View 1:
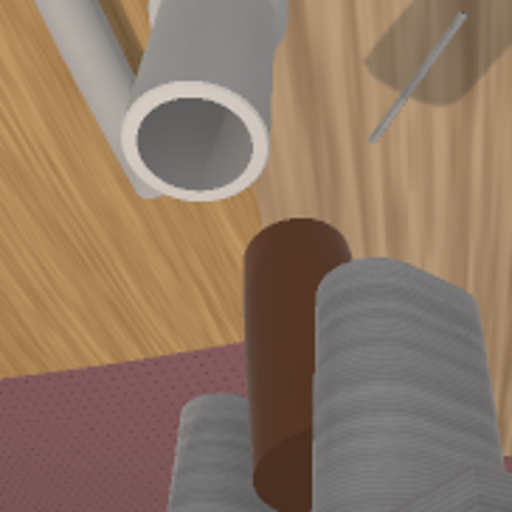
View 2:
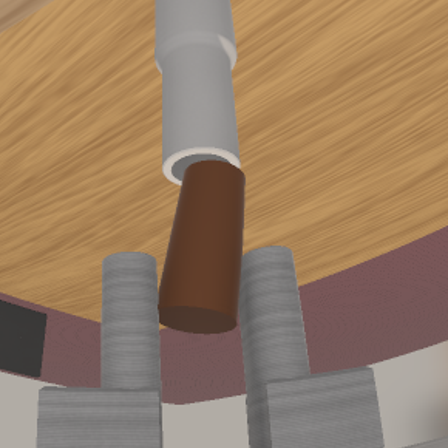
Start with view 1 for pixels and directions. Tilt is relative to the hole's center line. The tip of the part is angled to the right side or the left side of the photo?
It is angled to the left side.

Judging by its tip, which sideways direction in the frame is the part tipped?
Left

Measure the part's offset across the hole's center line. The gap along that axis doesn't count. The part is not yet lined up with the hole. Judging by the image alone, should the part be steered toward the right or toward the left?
Toward the left

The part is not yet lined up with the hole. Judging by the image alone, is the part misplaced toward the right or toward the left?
Toward the right

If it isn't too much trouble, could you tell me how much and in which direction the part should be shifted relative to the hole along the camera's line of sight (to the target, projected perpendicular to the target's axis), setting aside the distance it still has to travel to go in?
8.6 mm toward the camera

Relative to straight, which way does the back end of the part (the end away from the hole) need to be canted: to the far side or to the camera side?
Far side

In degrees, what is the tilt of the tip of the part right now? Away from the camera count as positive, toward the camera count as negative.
+6.8°
